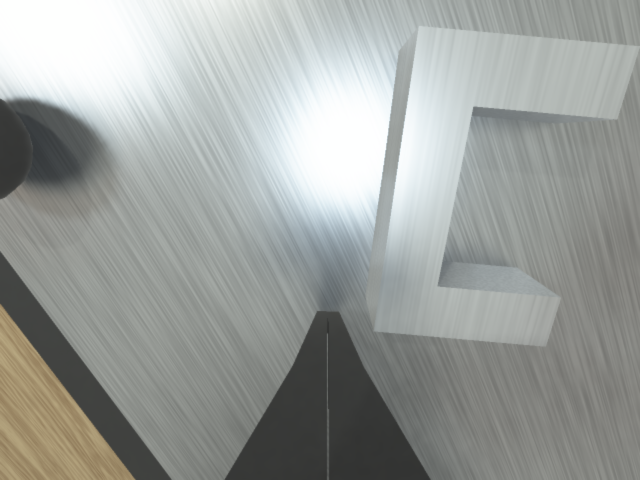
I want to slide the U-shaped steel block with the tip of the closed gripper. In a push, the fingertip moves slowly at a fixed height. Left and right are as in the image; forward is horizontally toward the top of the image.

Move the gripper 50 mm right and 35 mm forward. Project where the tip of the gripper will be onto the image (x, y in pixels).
[452, 240]

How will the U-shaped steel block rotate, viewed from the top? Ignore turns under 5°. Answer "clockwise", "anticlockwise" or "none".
anticlockwise
